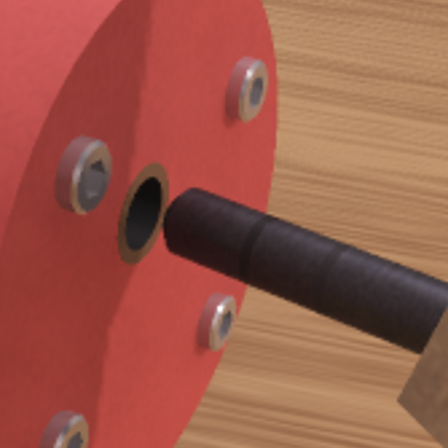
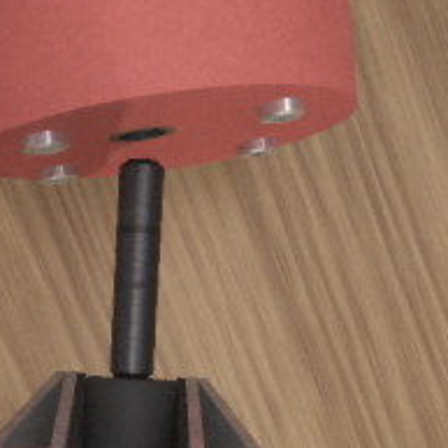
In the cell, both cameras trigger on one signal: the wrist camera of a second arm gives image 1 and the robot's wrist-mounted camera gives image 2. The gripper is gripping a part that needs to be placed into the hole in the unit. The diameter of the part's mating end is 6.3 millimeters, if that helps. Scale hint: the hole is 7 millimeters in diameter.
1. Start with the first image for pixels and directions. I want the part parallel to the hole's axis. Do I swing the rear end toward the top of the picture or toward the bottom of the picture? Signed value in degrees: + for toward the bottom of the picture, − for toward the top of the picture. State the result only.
-4
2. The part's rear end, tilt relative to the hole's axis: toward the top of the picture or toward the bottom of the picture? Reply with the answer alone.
down
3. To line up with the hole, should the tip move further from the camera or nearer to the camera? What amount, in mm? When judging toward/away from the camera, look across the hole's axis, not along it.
0.7 mm further
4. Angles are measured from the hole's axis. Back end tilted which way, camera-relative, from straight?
Toward the camera.
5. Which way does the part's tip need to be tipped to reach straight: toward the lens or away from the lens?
Toward the lens, by 9°.
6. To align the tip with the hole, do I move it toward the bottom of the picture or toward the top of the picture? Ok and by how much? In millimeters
0.5 mm down
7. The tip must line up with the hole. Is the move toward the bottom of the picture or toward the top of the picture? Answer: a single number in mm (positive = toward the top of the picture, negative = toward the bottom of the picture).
-0.5
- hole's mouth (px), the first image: (143, 213)
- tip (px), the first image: (177, 217)
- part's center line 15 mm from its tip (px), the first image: (317, 272)
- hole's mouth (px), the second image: (141, 134)
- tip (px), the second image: (142, 161)
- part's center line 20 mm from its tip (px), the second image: (134, 307)
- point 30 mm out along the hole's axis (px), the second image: (166, 351)
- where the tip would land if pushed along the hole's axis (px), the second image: (139, 133)
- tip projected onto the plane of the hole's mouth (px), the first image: (142, 207)
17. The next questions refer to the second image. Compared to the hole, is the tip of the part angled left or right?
Right.
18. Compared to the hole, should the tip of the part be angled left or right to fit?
Left.
